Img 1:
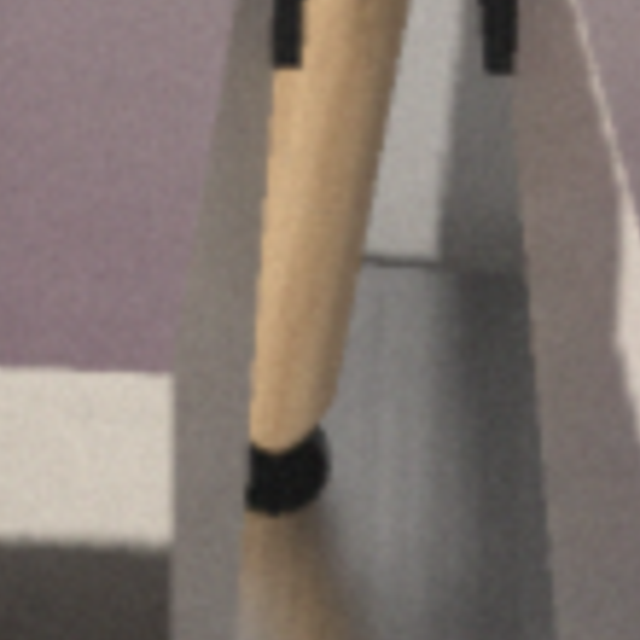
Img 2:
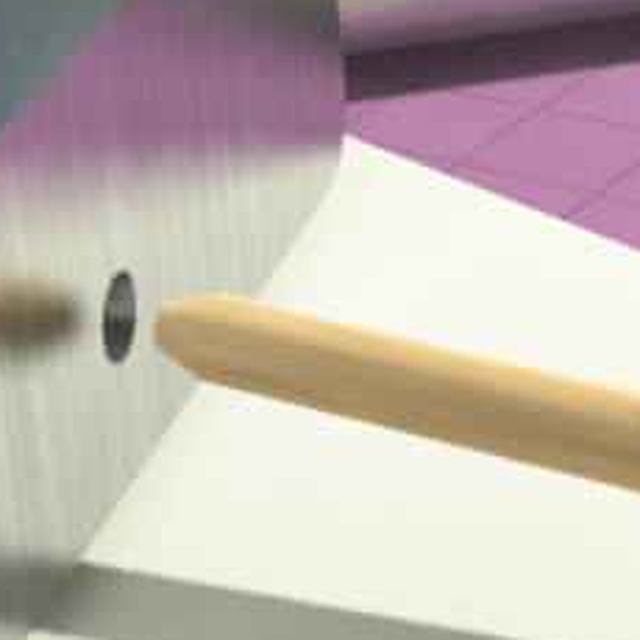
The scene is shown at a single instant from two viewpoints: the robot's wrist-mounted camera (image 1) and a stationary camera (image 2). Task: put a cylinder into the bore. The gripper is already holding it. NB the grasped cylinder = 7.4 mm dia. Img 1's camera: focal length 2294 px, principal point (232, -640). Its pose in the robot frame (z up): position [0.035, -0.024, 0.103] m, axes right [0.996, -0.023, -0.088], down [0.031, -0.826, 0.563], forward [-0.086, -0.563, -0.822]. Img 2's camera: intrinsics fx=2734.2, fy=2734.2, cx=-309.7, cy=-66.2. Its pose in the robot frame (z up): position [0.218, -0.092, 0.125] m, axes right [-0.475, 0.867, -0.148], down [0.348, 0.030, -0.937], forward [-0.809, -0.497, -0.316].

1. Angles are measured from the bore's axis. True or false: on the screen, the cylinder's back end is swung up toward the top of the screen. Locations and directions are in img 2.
False
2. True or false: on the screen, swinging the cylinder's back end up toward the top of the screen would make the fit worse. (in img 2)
False
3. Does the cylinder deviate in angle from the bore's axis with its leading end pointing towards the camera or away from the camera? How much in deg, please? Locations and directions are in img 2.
Away, 3.5°
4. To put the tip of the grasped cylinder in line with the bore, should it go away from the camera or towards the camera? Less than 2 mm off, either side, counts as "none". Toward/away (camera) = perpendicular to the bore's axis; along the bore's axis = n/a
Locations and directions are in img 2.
none
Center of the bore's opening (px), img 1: (273, 458)
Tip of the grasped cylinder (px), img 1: (273, 422)
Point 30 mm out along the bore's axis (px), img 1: (266, 182)
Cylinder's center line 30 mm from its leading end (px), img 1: (327, 110)
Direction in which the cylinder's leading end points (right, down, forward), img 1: [-0.10, 0.86, 0.50]
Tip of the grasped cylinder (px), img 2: (164, 325)
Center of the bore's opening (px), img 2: (119, 317)
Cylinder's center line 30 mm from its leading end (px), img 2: (519, 413)
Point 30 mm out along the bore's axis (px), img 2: (481, 355)
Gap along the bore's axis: 3.9 mm
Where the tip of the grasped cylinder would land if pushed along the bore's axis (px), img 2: (119, 320)
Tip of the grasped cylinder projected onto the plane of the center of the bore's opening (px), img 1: (274, 454)
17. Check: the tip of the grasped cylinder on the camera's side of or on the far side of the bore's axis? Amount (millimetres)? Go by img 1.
Far side, 0.2 mm
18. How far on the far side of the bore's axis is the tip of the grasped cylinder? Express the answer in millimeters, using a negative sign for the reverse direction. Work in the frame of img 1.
0.2
